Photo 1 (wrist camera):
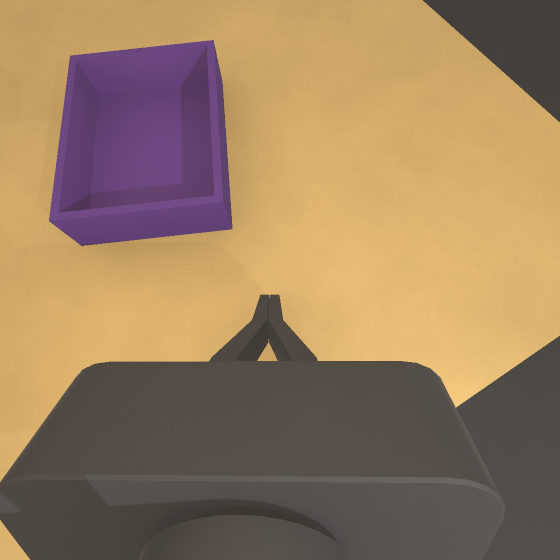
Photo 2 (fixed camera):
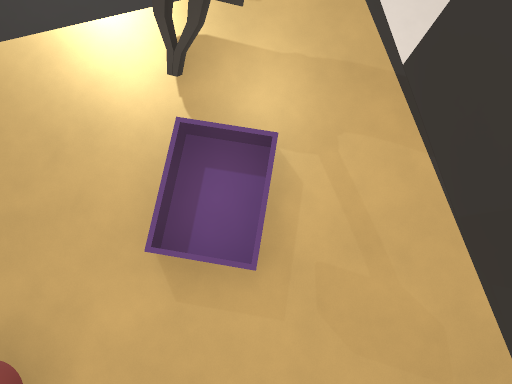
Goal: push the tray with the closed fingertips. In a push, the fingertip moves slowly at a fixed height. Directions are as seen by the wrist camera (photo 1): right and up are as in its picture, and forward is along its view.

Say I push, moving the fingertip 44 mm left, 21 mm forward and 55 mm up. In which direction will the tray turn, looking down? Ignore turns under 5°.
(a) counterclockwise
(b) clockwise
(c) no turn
c

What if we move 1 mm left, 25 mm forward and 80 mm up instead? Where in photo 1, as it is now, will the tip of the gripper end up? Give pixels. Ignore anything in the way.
[269, 152]
